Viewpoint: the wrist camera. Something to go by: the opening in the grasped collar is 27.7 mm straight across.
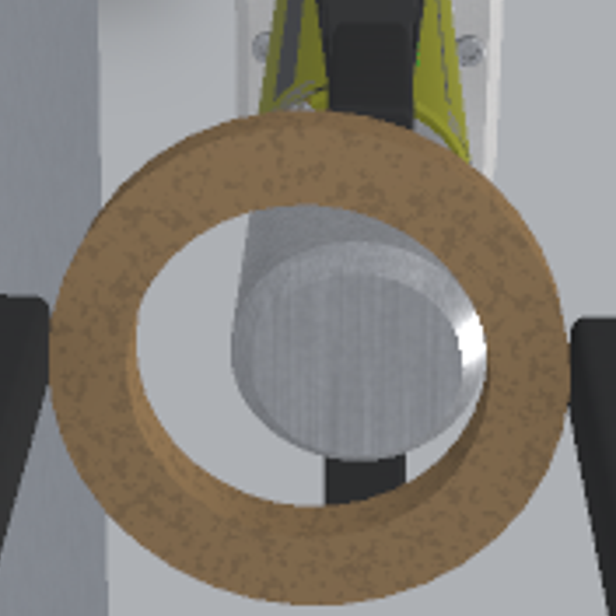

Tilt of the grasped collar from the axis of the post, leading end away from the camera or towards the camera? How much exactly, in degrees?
away, 6°
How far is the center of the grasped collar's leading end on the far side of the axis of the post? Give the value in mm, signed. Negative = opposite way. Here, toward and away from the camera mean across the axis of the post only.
-10
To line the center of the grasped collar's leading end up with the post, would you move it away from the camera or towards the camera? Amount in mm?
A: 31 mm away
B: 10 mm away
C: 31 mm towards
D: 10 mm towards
B
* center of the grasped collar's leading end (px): [311, 349]
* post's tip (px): [357, 366]
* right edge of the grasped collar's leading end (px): [564, 362]
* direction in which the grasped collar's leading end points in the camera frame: [0.04, -0.23, 0.97]
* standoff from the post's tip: 12 mm
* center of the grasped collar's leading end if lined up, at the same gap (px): [355, 453]
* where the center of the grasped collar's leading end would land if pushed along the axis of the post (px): [316, 268]
